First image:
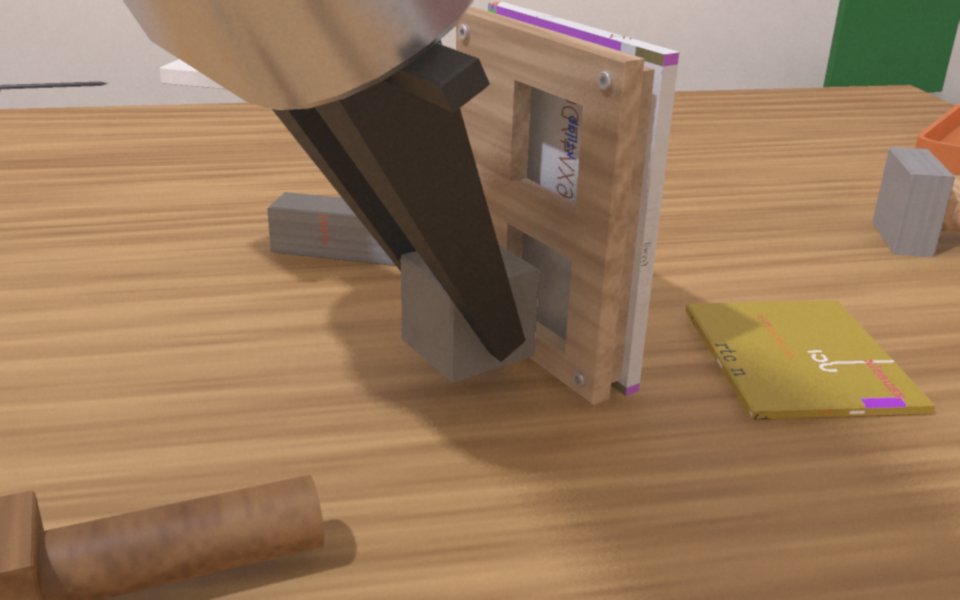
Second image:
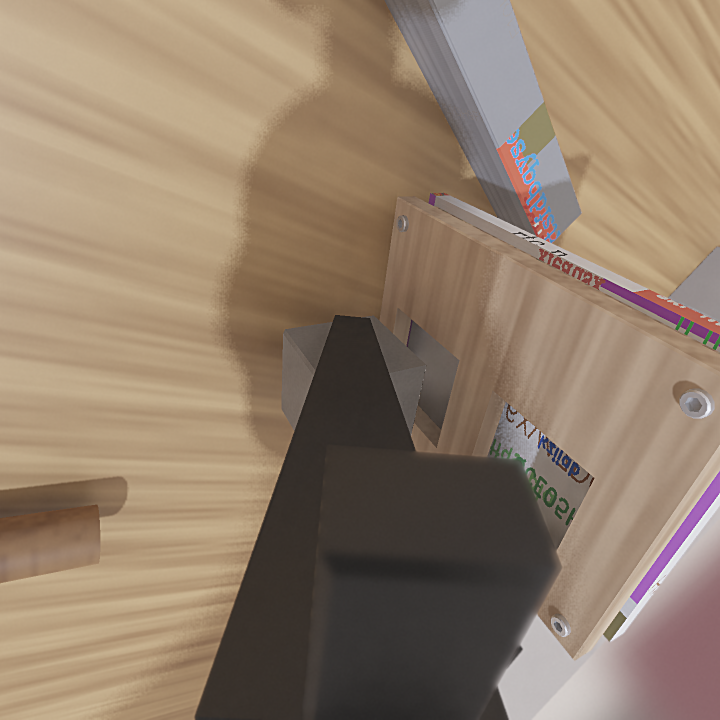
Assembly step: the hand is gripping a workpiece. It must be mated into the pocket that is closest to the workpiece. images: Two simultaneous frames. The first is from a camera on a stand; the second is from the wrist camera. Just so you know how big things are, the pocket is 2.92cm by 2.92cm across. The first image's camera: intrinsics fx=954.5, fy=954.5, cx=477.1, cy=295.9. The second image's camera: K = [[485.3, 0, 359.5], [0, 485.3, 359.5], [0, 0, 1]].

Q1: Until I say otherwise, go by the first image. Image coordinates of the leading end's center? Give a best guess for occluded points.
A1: (510, 294)

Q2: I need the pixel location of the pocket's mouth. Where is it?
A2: (535, 288)

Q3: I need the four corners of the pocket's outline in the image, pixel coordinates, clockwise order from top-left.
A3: (507, 222), (572, 260), (564, 356), (503, 313)

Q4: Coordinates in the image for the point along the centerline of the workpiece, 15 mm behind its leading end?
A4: (464, 307)

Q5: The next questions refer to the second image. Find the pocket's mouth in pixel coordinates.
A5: (416, 376)

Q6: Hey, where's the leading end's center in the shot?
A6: (393, 378)

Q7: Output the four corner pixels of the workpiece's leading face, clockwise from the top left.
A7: (377, 318), (426, 365), (410, 440), (367, 389)

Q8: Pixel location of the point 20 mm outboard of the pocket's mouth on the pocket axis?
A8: (353, 390)

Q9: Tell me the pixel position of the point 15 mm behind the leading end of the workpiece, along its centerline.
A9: (344, 389)

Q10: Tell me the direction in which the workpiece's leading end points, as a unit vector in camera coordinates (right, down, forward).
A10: [0.88, -0.18, 0.44]

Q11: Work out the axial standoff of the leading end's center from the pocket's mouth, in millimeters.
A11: 7.9

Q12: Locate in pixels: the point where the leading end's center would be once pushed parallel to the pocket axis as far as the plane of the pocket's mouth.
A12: (417, 373)

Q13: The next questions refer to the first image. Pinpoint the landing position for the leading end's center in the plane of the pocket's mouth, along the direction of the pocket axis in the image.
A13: (533, 287)

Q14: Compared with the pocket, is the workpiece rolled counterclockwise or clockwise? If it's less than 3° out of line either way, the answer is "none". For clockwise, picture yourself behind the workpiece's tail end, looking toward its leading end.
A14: none

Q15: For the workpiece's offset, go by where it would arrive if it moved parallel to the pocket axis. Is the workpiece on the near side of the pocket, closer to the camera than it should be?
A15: No

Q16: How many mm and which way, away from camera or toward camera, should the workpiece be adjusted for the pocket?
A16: 0.9 mm toward the camera.

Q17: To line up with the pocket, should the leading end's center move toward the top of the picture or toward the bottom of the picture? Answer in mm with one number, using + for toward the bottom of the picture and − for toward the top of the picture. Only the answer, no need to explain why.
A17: 0.6

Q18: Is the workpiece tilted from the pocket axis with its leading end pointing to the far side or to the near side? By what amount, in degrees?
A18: 0°
